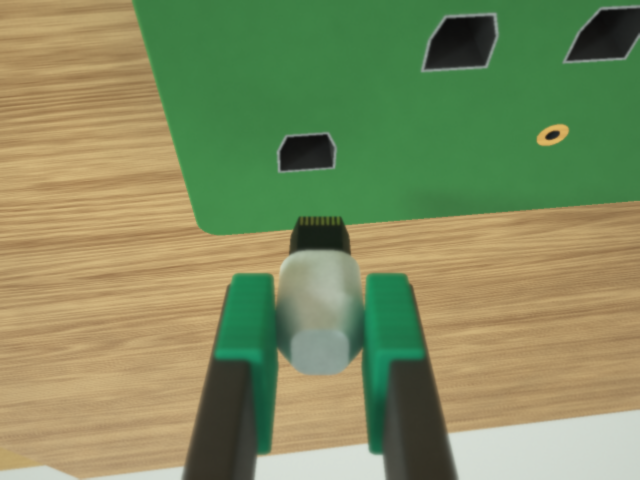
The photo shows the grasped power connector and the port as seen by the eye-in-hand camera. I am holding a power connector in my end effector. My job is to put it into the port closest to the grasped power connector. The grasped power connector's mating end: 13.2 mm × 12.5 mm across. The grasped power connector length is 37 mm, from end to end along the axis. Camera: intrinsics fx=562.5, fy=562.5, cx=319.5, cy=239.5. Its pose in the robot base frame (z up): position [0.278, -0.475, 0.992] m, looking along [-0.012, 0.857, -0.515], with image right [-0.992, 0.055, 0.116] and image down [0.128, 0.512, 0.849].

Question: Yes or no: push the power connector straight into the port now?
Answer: No. Tilt the power connector's tail end 4° right and 28° away from the camera, pivoting on its tip. Move the power connector 1 mm towards the camera. Then slide it straight in.

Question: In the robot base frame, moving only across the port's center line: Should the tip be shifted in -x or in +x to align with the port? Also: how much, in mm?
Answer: 0 mm

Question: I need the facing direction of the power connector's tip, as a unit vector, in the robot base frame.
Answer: [-0.08, 0.46, -0.88]

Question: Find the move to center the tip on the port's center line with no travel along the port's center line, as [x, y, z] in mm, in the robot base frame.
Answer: [0.3, -1.0, 0.0]
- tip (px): x=319, y=239
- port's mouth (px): x=306, y=152
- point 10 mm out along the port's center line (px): x=311, y=185
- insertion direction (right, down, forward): [-0.12, -0.85, 0.51]
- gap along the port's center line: 25 mm
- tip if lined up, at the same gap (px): x=318, y=237
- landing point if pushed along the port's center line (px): x=308, y=155
